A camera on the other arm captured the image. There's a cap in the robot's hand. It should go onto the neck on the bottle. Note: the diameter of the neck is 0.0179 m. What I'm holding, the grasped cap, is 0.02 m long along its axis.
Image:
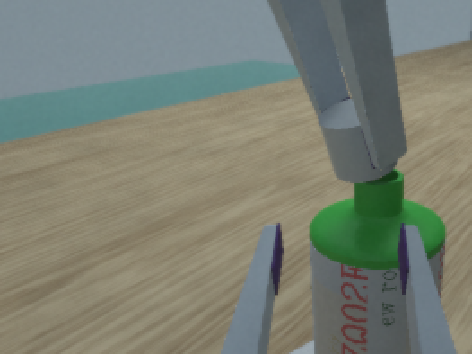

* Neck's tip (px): (378,174)
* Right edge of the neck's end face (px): (404,174)
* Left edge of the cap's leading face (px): (334,170)
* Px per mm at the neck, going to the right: 2.8
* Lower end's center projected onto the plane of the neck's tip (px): (366,177)
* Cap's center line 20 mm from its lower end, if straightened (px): (366,107)
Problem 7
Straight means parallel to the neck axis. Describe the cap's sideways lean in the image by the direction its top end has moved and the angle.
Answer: Left, 13°
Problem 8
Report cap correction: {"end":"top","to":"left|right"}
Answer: {"end":"top","to":"right"}
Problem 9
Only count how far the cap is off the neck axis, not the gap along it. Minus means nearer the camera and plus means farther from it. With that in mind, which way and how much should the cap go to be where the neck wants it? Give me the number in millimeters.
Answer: +3.2 mm
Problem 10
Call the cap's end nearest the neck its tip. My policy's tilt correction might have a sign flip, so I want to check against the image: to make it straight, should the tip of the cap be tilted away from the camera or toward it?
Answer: The tip should be tilted toward the camera.
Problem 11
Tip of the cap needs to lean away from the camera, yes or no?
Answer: No
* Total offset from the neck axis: 5.4 mm
